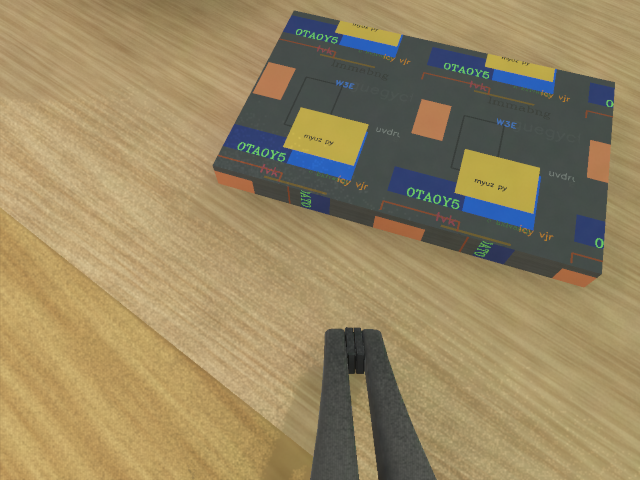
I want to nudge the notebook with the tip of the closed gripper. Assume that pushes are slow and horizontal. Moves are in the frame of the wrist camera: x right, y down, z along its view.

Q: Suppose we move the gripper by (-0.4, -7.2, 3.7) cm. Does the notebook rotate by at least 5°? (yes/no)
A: yes

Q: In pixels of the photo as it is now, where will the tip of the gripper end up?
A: (335, 142)

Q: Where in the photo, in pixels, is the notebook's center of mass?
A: (421, 131)
